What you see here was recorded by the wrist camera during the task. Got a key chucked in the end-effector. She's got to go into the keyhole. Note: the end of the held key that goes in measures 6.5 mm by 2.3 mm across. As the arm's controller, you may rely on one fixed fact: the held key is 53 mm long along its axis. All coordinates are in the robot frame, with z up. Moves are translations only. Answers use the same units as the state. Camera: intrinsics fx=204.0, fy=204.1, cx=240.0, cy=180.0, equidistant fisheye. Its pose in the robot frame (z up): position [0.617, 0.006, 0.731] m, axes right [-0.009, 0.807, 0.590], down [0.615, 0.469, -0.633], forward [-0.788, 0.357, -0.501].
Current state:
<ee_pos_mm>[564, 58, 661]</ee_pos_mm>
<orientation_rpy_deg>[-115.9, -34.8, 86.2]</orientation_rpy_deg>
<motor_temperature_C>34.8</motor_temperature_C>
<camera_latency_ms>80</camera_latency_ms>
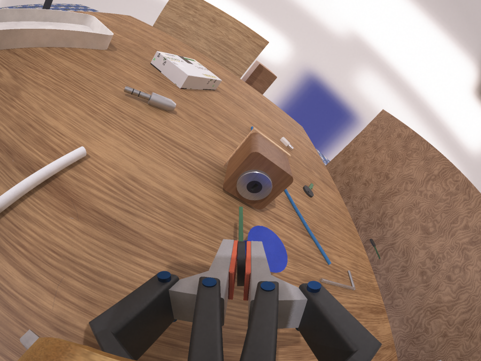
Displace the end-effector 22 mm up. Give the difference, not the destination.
[0, 0, 22]
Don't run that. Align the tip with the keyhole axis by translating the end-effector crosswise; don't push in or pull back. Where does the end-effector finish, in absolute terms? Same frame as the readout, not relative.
[565, 71, 658]
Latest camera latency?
80 ms
